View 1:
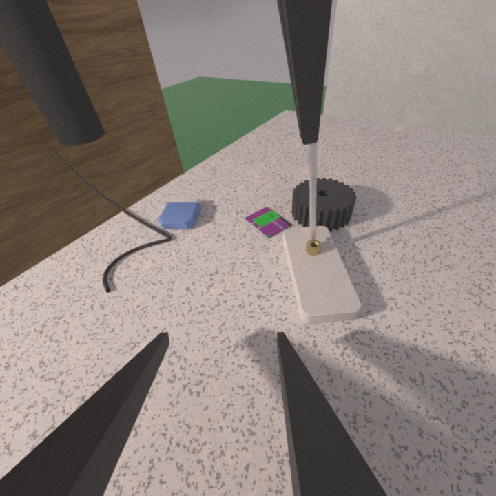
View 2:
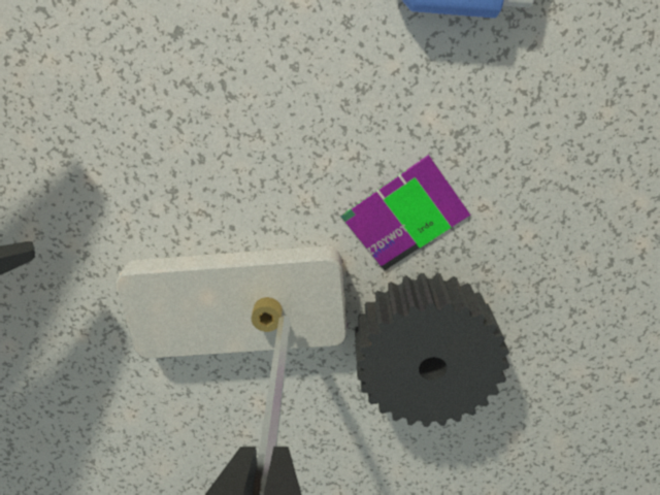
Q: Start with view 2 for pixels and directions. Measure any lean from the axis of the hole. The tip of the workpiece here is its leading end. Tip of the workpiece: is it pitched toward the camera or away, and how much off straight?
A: Away, 6°

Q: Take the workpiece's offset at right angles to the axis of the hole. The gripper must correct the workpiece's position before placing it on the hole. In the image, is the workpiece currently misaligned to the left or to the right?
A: To the right
